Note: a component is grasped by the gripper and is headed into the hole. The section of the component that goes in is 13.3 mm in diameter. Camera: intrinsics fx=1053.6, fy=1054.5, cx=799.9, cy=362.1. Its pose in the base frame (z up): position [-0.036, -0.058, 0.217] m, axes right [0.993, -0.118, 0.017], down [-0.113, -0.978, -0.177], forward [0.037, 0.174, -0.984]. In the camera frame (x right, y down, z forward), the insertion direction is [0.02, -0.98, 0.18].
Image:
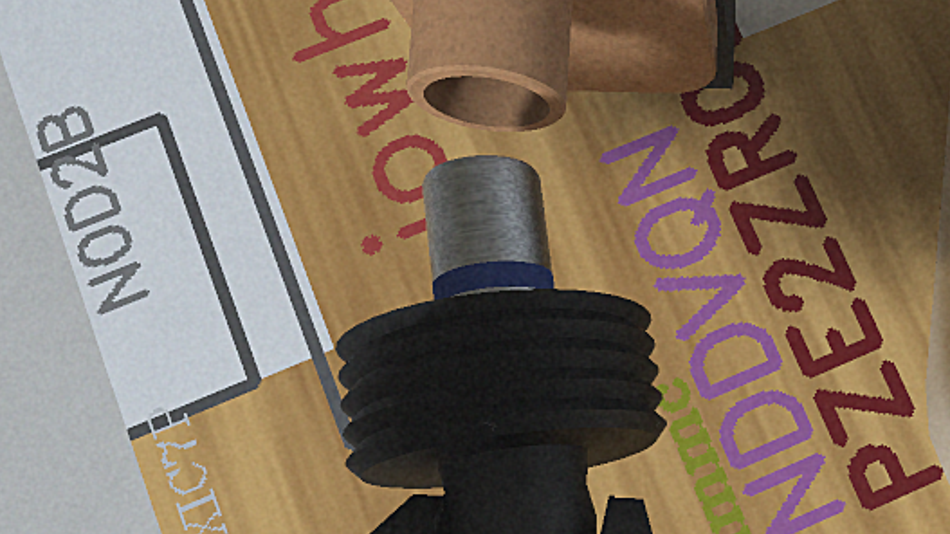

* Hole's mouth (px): [487, 103]
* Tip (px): [481, 178]
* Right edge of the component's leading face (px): [536, 176]
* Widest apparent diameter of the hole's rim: 127 px
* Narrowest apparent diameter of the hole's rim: 48 px
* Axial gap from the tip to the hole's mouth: 11.9 mm
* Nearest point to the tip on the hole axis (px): [480, 194]
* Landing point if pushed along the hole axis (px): [488, 83]

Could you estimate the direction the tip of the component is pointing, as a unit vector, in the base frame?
[-0.05, 1.00, -0.04]

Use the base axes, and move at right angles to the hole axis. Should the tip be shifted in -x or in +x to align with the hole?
-x

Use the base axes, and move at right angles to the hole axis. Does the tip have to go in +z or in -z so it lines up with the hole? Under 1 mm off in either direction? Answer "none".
-z

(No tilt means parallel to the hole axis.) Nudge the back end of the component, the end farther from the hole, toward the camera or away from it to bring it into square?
Away from it

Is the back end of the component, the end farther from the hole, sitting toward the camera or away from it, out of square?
Toward the camera

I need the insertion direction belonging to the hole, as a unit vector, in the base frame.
[0.13, 0.99, 0.00]

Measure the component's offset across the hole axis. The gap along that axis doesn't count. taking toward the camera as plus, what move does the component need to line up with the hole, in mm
-5.8 mm

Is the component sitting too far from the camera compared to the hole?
No
